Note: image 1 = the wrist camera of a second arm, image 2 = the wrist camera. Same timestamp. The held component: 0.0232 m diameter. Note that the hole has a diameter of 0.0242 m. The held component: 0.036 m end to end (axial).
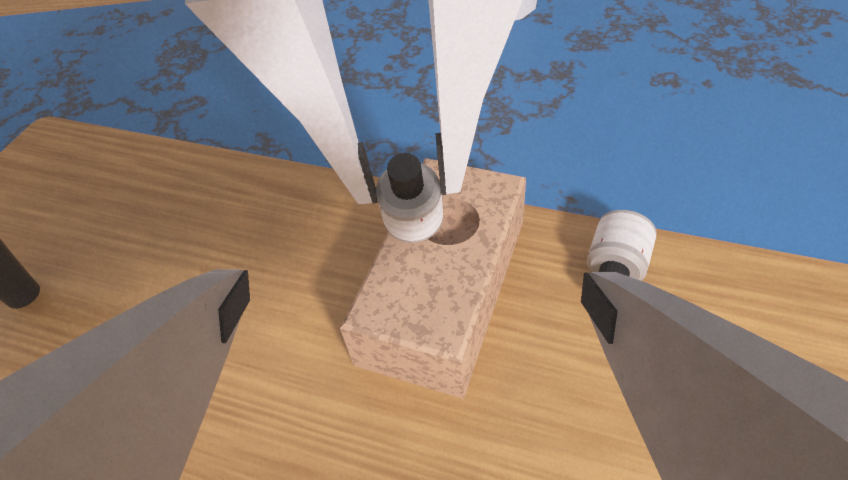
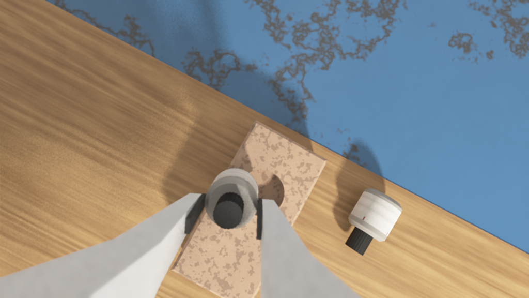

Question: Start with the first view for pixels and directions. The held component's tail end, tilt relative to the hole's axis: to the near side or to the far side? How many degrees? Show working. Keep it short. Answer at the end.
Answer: Leading end at (413, 218)
30 mm back along its center line: (405, 176)
If it were straight, that would be at (405, 162)
The difference has a component of 13.2 px to the near side
At about 2.02 px/mm, that's 13.2 / 2.02 = 6.5 mm
Its tail end leans asin(6.5 / 30) = 13° that way, so its leading end points to the far side
Answer: 13° to the near side
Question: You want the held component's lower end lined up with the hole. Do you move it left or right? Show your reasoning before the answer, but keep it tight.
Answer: Leading end at (413, 218), hole at (448, 220)
Gap along the axis ≈ 3.1 mm
Pushed straight in, it lands at (414, 223)
Its miss has a component of 34.5 px left
Scale that way ≈ 2.55 px/mm
Offset = 34.5 / 2.55 = 13.5 mm
Answer: right
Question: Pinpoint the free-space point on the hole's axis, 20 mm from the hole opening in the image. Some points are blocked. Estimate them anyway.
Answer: (446, 185)
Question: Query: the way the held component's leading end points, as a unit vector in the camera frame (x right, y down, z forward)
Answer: [0.07, 0.44, 0.89]
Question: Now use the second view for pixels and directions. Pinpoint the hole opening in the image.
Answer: (261, 192)
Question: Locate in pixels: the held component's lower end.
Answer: (235, 189)
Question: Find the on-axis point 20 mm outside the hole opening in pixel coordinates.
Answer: (263, 195)
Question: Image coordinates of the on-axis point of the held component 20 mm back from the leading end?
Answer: (231, 202)
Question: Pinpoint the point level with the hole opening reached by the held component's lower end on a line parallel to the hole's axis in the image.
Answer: (235, 189)
